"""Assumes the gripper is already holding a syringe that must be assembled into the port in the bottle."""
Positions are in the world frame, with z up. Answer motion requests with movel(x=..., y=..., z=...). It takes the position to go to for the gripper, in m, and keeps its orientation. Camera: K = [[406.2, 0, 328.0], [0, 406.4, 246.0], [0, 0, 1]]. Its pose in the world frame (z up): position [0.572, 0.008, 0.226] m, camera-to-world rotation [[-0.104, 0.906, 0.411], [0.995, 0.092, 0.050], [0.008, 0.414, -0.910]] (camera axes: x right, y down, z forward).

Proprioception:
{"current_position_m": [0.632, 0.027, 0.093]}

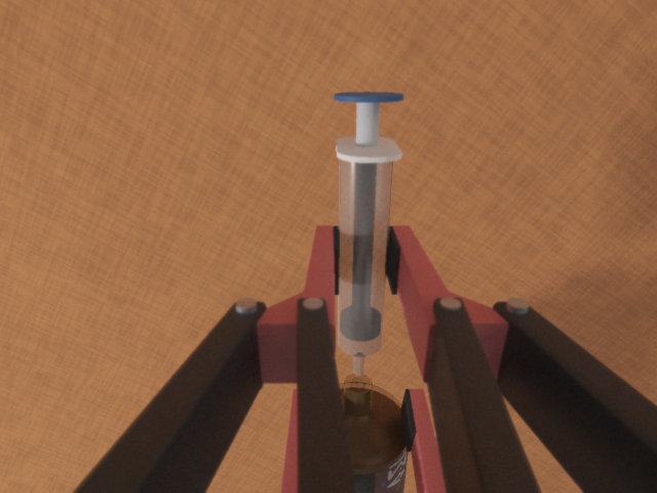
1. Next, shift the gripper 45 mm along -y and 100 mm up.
movel(x=0.632, y=-0.018, z=0.193)
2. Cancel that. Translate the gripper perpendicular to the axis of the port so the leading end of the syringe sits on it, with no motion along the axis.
movel(x=0.632, y=0.027, z=0.089)
